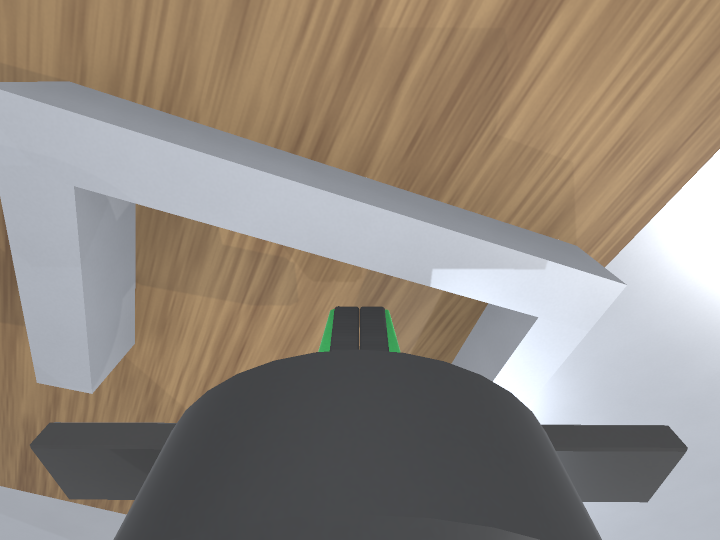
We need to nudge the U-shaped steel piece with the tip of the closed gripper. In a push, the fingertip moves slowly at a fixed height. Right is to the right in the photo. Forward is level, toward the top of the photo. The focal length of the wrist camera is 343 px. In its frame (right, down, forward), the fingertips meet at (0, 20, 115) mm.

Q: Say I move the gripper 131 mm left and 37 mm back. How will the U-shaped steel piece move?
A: It slides along with almost no turn.
